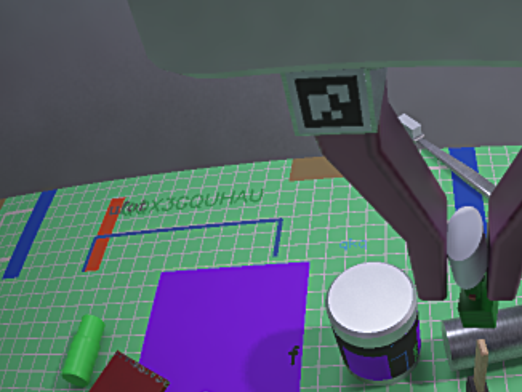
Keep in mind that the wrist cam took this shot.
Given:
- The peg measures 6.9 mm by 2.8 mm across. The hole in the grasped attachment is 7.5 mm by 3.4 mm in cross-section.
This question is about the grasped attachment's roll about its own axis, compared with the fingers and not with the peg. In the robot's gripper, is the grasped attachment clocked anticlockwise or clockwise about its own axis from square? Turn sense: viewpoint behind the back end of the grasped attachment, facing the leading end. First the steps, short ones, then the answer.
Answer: Across its leading end, its midline runs from (465, 308) to (498, 309)
Square in the fingers, that would run from (465, 310) to (498, 307)
So it's rolled about 8° clockwise
Final answer: clockwise
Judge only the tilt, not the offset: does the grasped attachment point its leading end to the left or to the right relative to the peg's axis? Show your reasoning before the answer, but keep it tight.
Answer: Leading end at (481, 309)
30 mm back along its center line: (468, 253)
If it were straight, that would be at (486, 252)
The difference has a component of 17.9 px to the left
At about 3.48 px/mm, that's 17.9 / 3.48 = 5.1 mm
Its back end leans asin(5.1 / 30) = 10° that way, so its leading end points to the right
Final answer: right
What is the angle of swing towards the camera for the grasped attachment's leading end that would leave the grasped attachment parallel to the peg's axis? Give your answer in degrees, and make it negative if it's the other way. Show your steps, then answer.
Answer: Leading end at (481, 309)
30 mm back along its center line: (468, 253)
If it were straight, that would be at (486, 252)
The difference has a component of 1.5 px nearer to the camera
At about 2.71 px/mm, that's 1.5 / 2.71 = 0.6 mm
Its back end leans asin(0.6 / 30) = 1° that way, so its leading end points further from the camera
Final answer: 1
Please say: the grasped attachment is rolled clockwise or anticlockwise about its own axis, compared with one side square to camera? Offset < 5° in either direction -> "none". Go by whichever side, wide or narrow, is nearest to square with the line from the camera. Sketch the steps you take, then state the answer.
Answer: Across its leading end, its midline runs from (465, 308) to (498, 309)
Square to the camera, that would run from (465, 312) to (497, 305)
So it's rolled about 18° clockwise
Final answer: clockwise
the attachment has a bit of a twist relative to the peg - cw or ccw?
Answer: cw
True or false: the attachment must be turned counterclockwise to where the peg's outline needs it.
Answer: True
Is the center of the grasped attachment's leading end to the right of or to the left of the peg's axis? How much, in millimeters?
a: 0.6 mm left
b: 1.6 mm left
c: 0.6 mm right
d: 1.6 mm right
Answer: b
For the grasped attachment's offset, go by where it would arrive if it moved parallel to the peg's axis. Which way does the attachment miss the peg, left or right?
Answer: left
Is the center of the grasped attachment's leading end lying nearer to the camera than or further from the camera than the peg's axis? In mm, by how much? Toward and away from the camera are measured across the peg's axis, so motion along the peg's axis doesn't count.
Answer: nearer, 0.5 mm
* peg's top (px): (482, 346)
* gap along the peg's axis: 25.9 mm
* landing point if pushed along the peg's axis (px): (478, 347)
